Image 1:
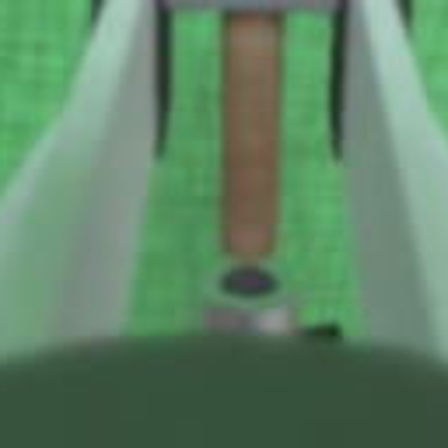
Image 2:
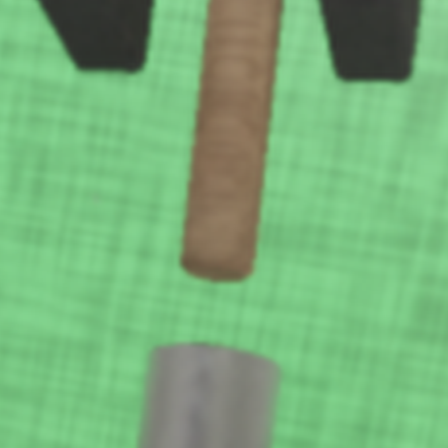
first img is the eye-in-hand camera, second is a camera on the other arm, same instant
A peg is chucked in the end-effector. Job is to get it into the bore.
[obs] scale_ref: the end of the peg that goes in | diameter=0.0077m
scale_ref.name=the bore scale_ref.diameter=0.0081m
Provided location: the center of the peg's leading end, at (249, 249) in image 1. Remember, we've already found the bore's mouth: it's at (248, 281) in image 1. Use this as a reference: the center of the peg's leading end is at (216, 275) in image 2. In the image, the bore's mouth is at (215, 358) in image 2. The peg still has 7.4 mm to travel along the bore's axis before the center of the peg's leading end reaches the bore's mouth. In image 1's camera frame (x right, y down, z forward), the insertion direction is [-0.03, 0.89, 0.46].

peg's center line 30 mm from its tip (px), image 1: (252, 40)
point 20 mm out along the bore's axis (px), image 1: (252, 150)
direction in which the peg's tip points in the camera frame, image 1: [-0.02, 0.88, 0.48]
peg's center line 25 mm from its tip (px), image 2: (243, 22)
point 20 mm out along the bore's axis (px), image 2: (239, 164)
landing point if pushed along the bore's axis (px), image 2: (206, 348)
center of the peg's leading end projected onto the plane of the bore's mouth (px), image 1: (247, 297)
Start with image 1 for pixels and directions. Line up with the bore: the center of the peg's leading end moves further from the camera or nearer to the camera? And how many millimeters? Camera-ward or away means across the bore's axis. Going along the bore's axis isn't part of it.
further, 4.1 mm
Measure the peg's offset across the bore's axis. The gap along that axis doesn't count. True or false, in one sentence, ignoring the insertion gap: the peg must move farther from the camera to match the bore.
True, it must move farther from the camera.
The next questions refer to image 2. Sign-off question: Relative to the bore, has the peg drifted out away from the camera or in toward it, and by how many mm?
In toward the camera, 4.0 mm
